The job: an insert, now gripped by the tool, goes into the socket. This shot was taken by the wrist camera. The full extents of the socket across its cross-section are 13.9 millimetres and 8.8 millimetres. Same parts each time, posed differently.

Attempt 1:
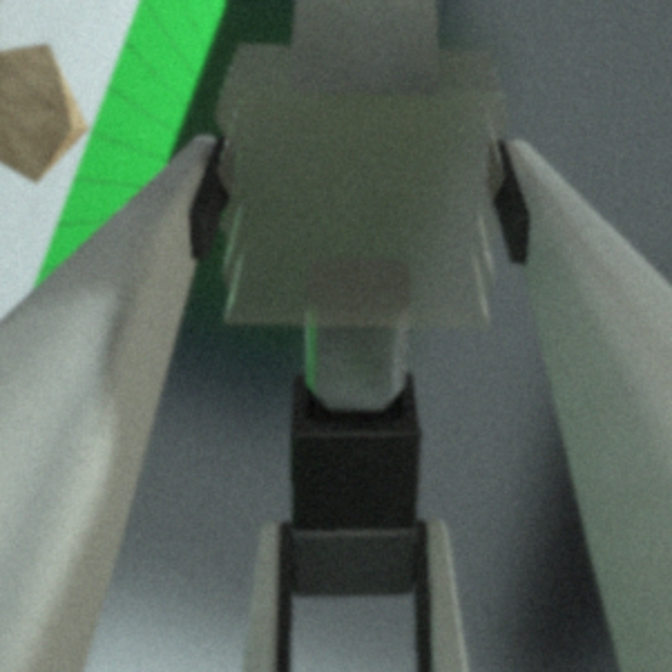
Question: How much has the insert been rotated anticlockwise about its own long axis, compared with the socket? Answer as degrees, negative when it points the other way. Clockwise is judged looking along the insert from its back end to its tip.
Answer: -1.8
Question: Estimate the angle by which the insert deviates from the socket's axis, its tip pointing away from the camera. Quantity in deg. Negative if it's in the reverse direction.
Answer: +0.4
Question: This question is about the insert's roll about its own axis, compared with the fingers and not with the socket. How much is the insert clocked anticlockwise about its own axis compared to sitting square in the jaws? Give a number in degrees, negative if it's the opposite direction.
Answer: 0.0
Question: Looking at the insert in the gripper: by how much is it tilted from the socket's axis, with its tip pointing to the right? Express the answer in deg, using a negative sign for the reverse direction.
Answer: -0.4
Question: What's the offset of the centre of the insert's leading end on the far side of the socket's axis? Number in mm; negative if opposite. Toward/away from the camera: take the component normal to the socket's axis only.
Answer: -2.1
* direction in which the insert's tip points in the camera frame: [-0.03, 0.90, 0.44]

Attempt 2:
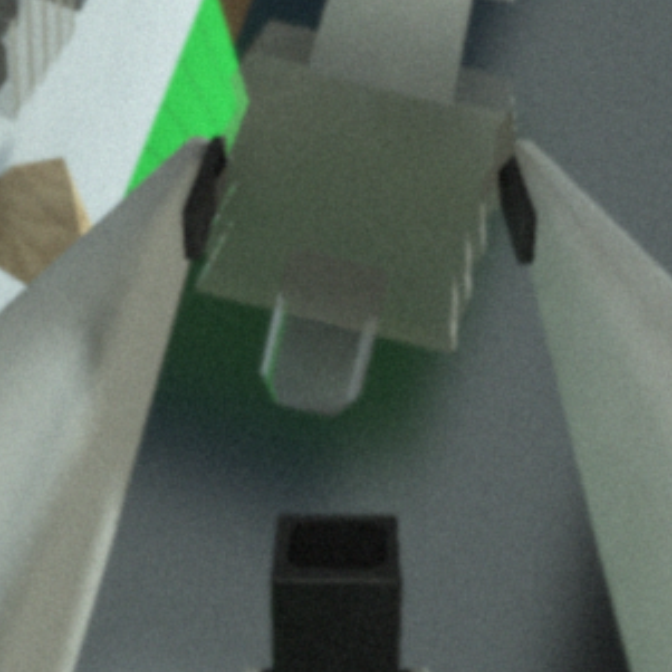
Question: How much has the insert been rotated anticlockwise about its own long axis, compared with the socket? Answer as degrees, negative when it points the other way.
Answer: -6.2
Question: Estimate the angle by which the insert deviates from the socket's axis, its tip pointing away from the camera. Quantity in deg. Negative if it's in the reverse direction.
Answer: +3.6
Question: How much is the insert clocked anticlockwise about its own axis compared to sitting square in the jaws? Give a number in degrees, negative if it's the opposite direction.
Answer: -6.5
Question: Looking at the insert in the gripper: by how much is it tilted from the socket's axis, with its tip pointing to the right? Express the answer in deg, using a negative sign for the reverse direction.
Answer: -11.2
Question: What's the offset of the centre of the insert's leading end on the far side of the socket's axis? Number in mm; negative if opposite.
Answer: +4.5
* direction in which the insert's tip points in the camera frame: [-0.22, 0.89, 0.39]

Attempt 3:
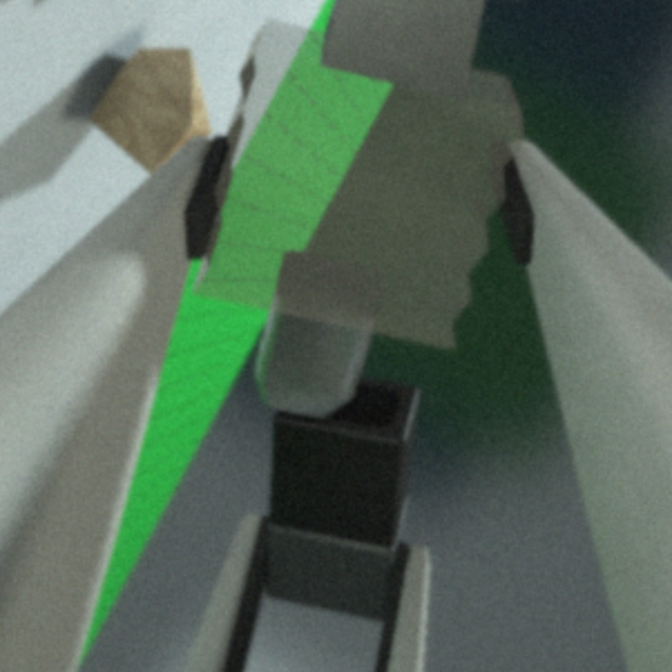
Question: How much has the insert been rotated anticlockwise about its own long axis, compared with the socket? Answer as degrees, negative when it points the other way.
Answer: +11.7
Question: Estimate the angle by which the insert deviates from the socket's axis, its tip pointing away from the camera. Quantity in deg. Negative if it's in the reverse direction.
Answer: -0.8
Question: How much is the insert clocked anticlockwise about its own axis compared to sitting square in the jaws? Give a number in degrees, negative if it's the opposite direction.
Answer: +0.1
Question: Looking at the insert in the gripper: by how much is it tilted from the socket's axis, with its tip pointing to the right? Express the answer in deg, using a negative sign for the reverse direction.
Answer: -10.1
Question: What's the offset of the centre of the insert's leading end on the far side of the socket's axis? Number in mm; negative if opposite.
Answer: -1.8
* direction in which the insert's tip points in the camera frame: [-0.25, 0.90, 0.35]

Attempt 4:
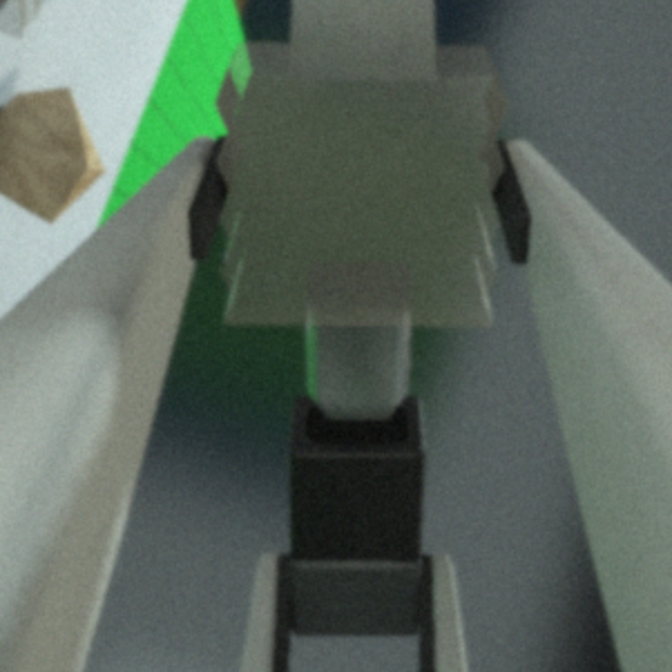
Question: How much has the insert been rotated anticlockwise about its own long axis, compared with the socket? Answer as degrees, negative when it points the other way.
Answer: 0.0
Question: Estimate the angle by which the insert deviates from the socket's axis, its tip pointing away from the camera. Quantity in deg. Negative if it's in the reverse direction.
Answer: 0.0
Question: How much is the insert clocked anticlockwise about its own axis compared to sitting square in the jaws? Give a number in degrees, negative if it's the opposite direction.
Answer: 0.0
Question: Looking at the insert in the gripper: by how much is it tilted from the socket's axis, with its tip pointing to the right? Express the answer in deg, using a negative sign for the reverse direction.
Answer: 0.0
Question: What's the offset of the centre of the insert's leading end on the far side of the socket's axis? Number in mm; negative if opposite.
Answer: 0.0
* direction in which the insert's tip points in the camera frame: [-0.02, 0.93, 0.36]

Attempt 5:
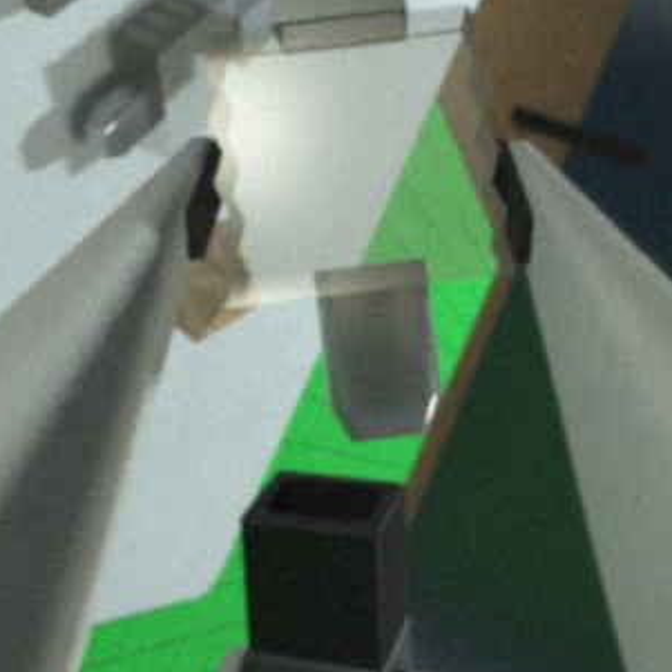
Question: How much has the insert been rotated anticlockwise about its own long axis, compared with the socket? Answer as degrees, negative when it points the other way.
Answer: +16.9
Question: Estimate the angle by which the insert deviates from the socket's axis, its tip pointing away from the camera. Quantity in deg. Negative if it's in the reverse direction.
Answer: -18.0
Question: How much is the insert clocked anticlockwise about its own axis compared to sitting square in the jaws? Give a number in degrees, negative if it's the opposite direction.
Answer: -2.0
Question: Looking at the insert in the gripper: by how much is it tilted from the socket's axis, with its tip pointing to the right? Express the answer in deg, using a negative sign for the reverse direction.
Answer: +4.0
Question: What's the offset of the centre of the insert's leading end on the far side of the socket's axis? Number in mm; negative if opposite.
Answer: -7.4
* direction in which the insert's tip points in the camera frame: [0.12, 0.98, -0.15]

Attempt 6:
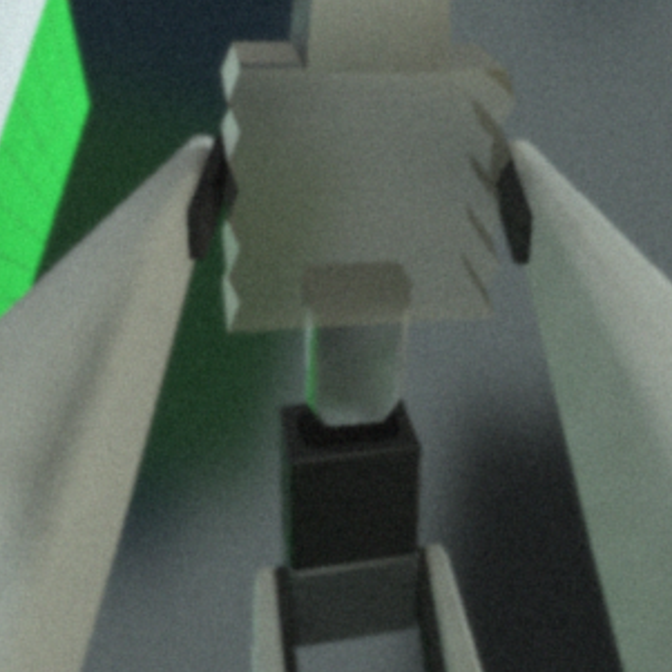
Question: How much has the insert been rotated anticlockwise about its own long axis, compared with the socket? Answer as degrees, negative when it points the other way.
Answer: -0.7
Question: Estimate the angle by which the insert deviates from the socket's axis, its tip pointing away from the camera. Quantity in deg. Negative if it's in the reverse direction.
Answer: -0.9
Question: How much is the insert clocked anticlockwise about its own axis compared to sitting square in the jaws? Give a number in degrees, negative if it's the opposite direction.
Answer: +10.3
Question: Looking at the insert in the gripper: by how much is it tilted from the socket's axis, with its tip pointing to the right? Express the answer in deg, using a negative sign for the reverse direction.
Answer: -1.9
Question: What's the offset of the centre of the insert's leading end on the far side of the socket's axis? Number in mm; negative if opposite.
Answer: -2.9
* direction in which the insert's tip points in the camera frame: [-0.05, 0.95, 0.32]
